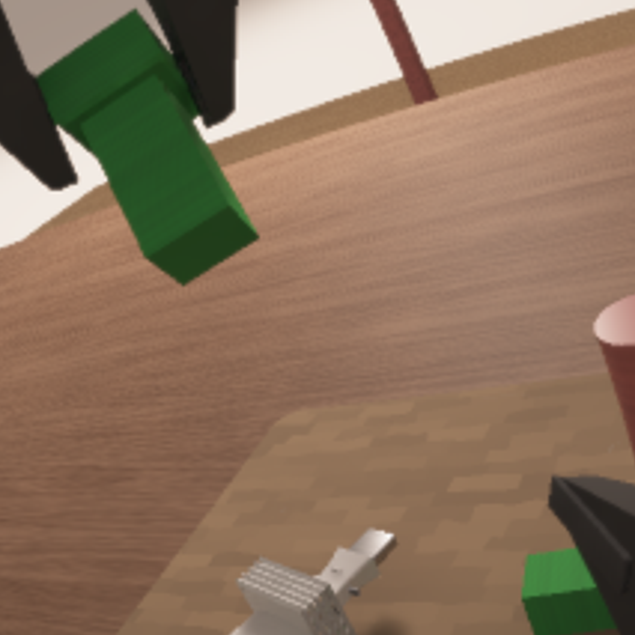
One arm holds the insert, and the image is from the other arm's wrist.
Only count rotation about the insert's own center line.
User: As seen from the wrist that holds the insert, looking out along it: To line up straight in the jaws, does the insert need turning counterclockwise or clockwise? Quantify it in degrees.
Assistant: 19 degrees counterclockwise
